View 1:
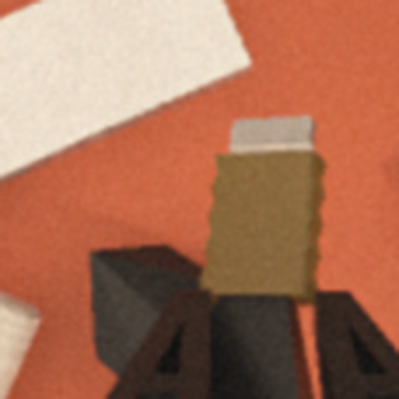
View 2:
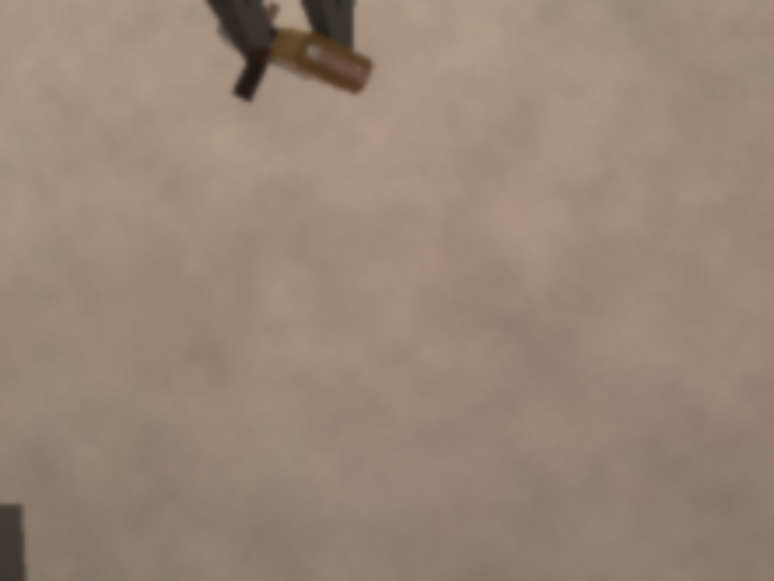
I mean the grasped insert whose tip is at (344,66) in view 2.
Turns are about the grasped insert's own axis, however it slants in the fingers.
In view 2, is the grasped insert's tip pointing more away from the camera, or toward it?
toward
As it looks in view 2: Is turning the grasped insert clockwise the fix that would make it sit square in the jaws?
no
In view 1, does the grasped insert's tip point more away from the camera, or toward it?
away
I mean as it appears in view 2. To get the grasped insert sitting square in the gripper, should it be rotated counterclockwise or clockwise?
counterclockwise
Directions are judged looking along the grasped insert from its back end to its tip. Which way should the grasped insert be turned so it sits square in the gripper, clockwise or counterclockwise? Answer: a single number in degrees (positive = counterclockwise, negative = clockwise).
-22
